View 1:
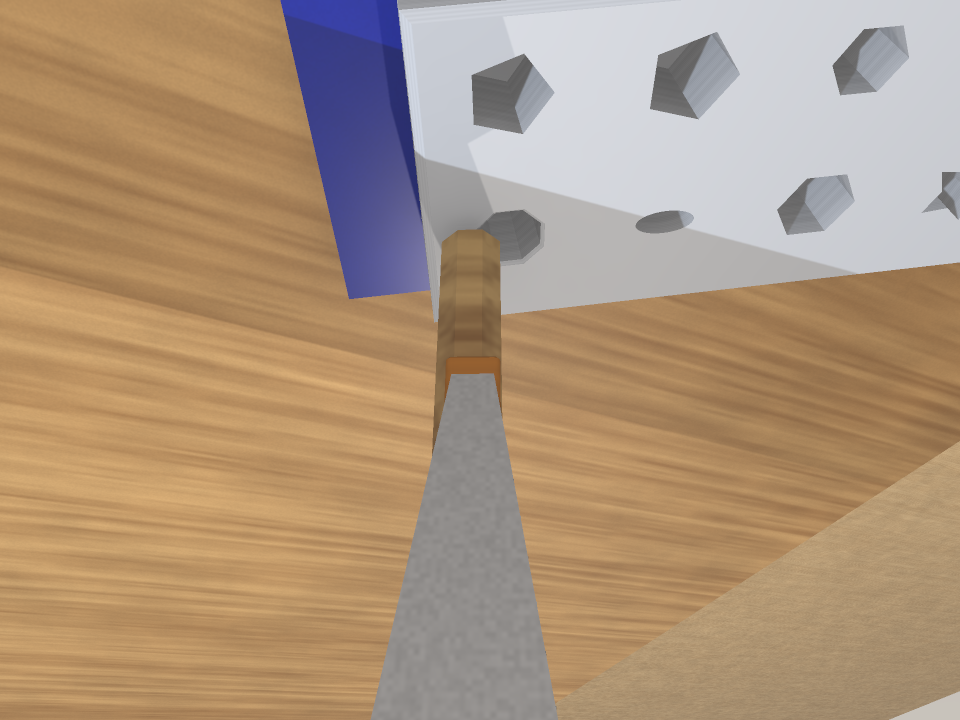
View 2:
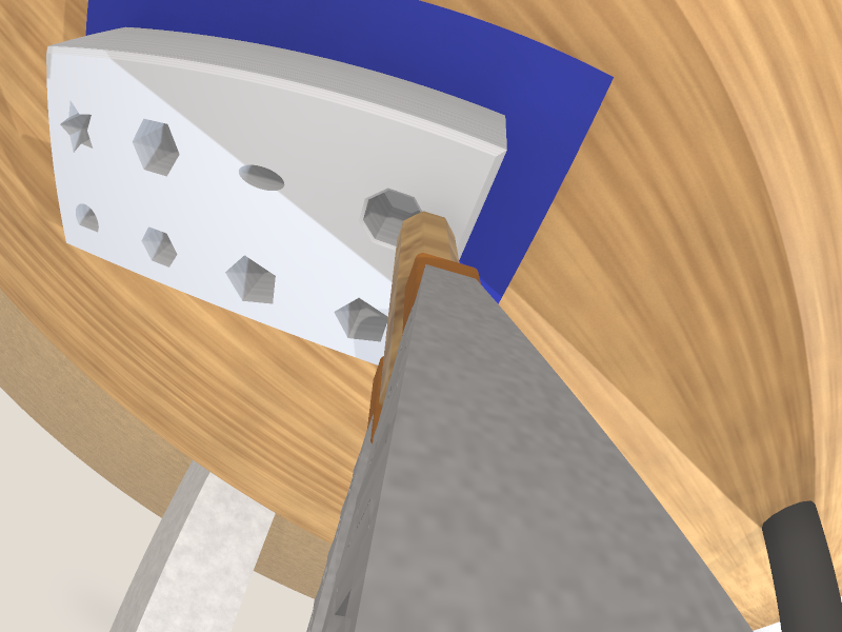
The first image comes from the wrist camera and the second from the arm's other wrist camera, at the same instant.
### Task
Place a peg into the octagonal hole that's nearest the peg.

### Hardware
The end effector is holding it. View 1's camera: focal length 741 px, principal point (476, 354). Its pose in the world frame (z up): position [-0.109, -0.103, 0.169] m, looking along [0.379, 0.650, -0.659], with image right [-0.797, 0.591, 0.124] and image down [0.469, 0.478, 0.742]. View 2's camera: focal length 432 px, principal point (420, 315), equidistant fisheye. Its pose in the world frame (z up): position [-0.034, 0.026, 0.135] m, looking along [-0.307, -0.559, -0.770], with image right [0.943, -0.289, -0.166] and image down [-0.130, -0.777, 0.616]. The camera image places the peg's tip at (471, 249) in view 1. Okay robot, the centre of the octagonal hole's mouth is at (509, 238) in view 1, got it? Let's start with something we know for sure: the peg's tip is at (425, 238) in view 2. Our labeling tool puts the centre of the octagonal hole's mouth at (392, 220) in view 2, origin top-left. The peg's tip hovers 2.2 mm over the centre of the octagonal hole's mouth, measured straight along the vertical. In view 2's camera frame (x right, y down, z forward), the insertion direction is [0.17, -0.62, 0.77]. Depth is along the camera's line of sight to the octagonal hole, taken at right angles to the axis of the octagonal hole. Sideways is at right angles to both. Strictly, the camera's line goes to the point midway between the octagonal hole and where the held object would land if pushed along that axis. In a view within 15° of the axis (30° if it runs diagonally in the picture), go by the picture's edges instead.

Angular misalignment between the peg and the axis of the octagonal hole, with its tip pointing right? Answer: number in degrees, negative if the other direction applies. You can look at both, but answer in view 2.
-7
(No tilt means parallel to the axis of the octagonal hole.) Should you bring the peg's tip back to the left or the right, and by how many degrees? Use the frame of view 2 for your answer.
The right, 7°
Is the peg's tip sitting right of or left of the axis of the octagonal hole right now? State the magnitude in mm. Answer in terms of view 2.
8 mm right
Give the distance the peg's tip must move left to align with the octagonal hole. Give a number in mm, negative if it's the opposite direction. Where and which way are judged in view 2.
+8
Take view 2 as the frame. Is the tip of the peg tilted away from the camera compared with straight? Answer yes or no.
yes
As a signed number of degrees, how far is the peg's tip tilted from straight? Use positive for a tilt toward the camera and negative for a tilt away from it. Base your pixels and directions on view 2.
-8°
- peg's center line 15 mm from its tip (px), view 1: (470, 306)
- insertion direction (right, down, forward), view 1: [-0.12, -0.74, 0.66]
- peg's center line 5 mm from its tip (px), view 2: (426, 247)
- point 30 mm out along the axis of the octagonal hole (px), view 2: (353, 297)
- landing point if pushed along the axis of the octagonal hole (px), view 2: (427, 233)
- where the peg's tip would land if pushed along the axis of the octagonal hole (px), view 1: (469, 242)
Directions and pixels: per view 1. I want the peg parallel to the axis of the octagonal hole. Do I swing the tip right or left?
left
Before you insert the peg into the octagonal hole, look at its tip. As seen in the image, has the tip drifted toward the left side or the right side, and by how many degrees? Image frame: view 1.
The right side, 9 degrees
